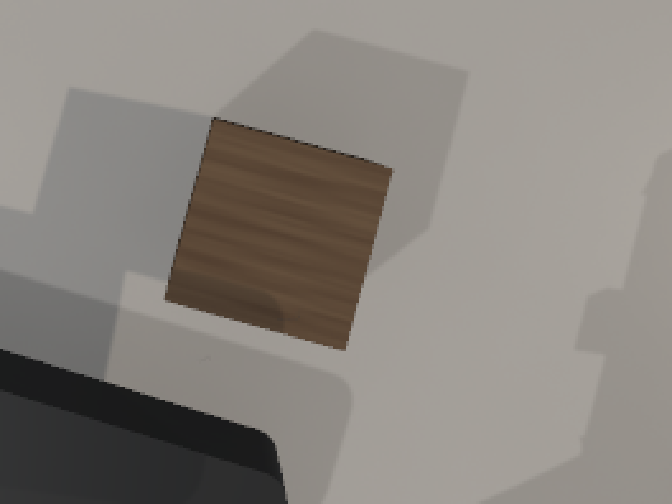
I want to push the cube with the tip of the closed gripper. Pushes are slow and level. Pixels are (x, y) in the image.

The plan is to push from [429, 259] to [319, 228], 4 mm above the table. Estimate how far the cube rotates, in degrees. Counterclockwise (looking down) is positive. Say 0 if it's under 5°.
0
